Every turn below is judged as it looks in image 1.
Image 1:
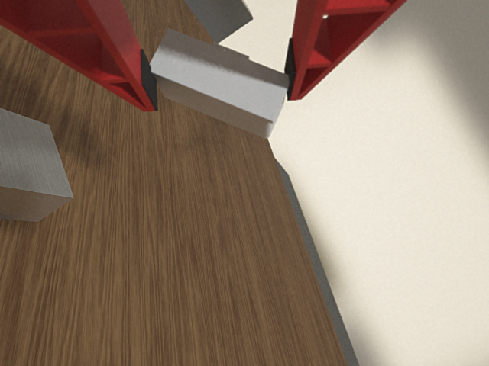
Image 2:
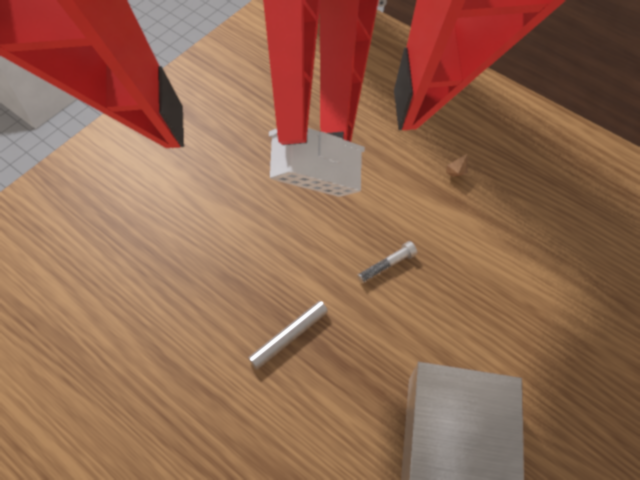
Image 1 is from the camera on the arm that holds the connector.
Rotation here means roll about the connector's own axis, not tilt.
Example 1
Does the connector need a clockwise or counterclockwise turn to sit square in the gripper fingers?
counterclockwise
